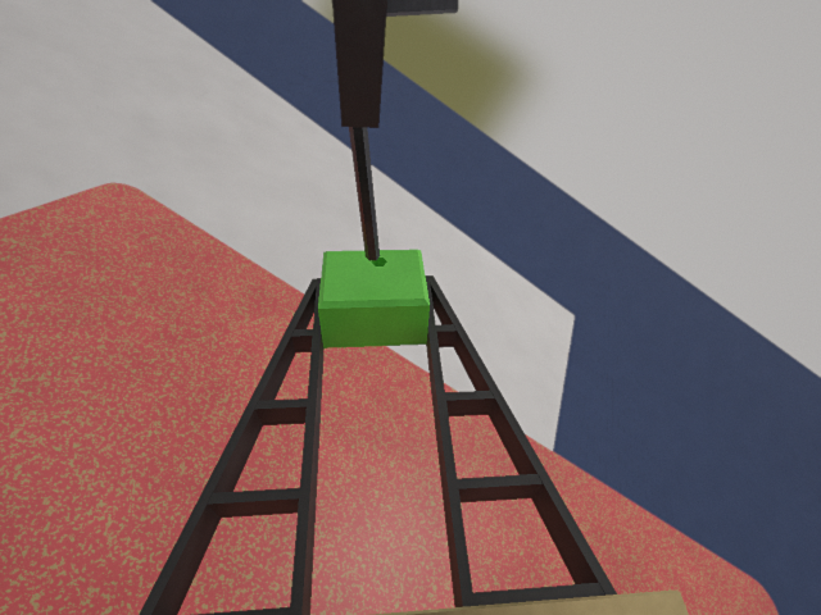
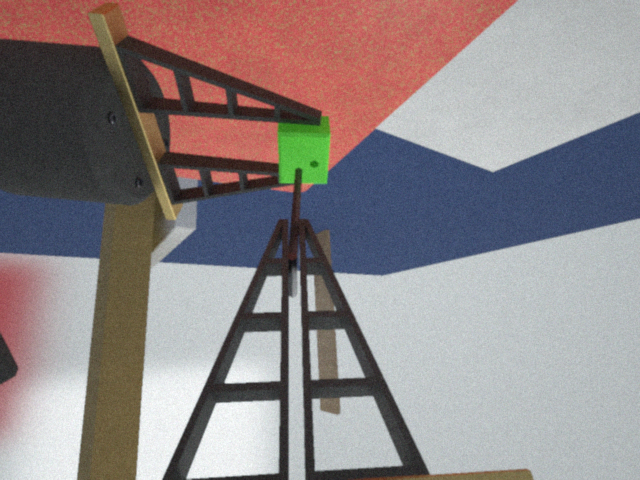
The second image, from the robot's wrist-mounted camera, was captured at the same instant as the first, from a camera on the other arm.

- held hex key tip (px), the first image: (372, 257)
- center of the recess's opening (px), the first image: (379, 261)
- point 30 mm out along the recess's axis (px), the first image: (377, 157)
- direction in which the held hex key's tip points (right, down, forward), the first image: [0.03, 0.69, 0.72]
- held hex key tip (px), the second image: (298, 170)
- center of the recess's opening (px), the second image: (314, 164)
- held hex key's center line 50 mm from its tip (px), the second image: (293, 251)
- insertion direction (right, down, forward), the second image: [-0.04, -0.74, 0.67]
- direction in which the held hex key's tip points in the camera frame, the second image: [0.00, -0.70, 0.72]
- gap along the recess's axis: 7 mm
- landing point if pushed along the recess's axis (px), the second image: (298, 161)
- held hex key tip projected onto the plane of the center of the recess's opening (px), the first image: (373, 279)
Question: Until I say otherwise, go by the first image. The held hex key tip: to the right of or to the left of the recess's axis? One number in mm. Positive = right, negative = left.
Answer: -2
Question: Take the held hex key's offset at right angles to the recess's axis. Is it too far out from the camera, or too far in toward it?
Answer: Too far in toward the camera, 7 mm.
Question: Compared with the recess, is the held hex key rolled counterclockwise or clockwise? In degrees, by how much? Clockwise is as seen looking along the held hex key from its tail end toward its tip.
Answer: Can't tell exactly from this view: probably between 15° clockwise and 15° counterclockwise. I'd look again from closer, or from another side.
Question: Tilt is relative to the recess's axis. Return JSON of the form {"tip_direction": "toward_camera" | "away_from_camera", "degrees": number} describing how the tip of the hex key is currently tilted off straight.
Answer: {"tip_direction": "away_from_camera", "degrees": 2}
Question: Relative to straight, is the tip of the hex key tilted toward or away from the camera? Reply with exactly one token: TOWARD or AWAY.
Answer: AWAY
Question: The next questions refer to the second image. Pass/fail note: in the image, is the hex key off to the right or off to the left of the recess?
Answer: Off to the left
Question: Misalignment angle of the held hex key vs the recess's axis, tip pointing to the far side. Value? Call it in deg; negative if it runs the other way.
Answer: +4
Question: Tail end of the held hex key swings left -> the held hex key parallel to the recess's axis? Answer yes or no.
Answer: no
